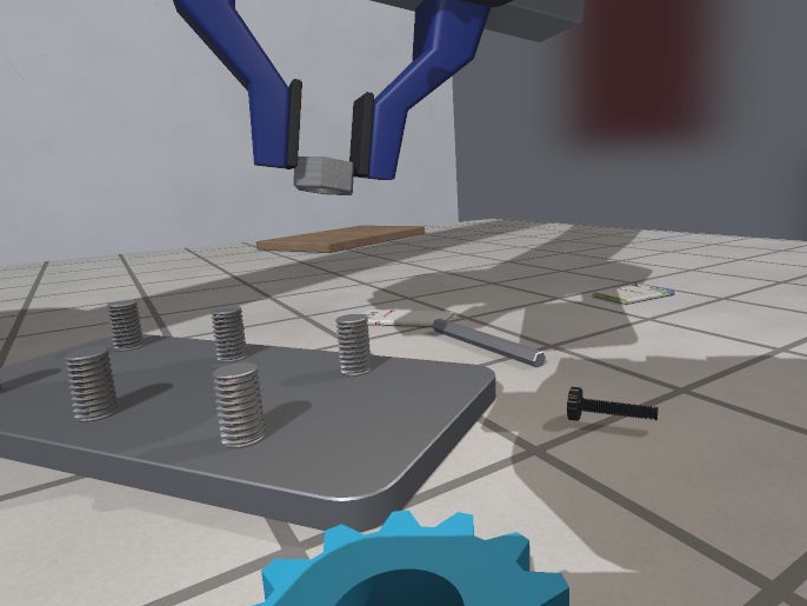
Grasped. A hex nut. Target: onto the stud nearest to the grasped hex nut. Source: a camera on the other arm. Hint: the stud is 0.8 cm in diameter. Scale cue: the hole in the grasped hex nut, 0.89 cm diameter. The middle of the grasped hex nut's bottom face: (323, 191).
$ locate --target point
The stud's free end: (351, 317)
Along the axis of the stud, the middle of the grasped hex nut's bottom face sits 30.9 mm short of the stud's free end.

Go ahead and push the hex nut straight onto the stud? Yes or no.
No. Swing the hex nut's tail end 9° left and 8° toward the camera, pivoting on its bottom. Shift the hex nut 3.9 mm right and 1.5 mm toward the camera. Then slide it straight on.
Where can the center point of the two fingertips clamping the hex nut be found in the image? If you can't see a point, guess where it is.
(324, 172)
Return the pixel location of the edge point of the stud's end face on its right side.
(367, 316)
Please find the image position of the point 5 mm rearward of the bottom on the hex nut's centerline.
(325, 169)
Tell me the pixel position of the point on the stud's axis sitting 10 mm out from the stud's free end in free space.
(348, 277)
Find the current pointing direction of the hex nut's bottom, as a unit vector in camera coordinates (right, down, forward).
[-0.07, 1.00, 0.02]
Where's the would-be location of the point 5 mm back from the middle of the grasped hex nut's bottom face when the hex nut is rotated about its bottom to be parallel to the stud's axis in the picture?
(321, 169)
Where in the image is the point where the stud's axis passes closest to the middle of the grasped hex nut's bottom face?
(340, 190)
